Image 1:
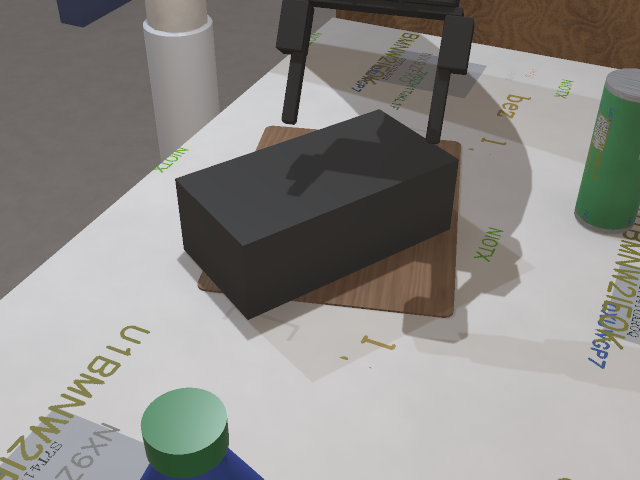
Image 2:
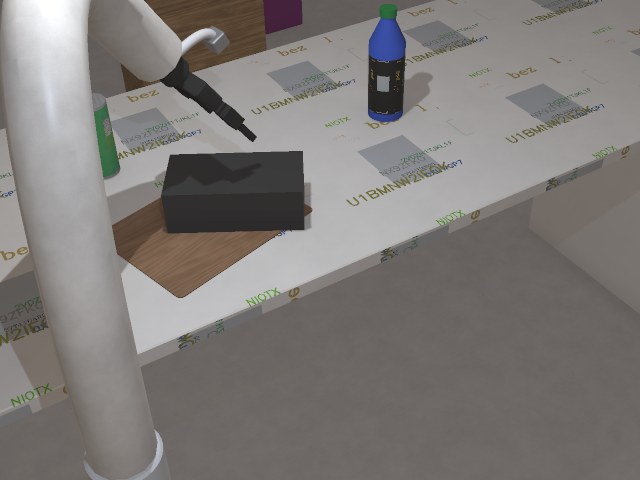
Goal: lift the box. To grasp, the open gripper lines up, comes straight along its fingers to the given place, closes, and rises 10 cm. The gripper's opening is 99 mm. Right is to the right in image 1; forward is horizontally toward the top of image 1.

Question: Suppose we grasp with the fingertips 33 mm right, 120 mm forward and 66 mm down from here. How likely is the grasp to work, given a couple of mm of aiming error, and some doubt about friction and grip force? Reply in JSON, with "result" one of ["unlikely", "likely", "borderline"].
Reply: {"result": "unlikely"}
